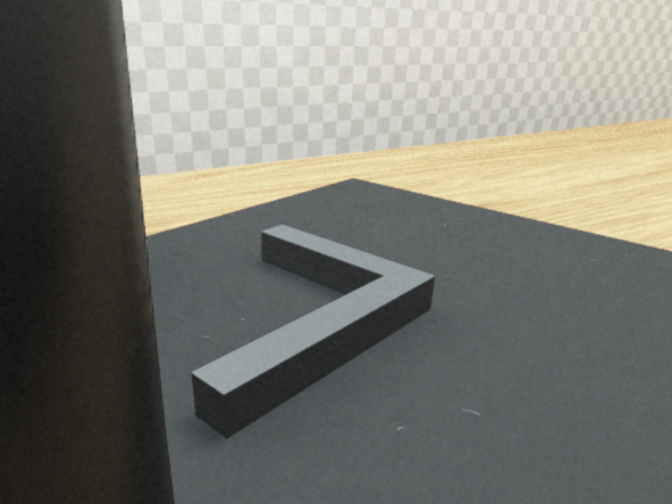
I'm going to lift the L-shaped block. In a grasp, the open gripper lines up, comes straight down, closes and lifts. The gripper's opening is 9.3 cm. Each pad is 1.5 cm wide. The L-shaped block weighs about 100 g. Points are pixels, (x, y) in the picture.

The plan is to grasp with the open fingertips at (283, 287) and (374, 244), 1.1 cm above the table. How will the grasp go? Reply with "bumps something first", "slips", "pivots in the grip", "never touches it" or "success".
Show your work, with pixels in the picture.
Way in: clear.
The fingers overlap it by 1.1 cm from their tips.
Width at the pads: 2.0 cm
Once gripped, the pads press on it head-on.
Weight: about 100 g
Center of mass: (330, 301), 5.1 cm horizontally from the middle of where it's gripped
The pads can hold that.
Answer: success
